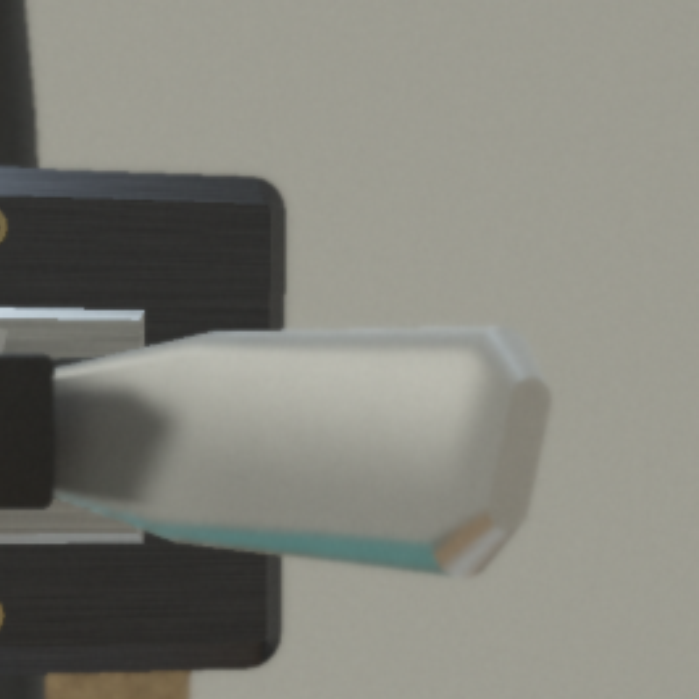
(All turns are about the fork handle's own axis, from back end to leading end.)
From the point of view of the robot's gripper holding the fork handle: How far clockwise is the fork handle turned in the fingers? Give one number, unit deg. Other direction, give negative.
-13
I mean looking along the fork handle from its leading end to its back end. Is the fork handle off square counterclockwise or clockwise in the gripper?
clockwise
